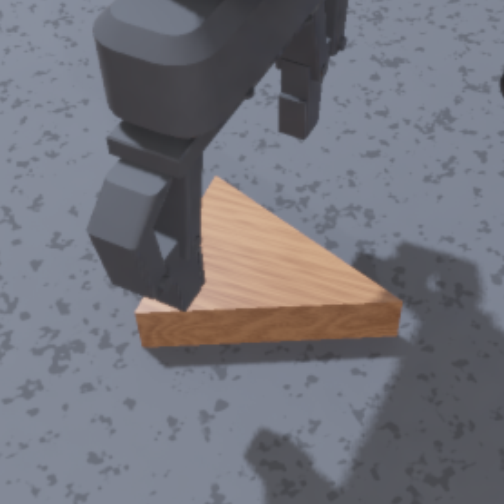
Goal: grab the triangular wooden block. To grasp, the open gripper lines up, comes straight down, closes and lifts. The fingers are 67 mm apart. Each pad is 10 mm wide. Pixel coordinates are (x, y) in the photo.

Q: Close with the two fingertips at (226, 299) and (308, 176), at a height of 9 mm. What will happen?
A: A finger hits the triangular wooden block on the way in.
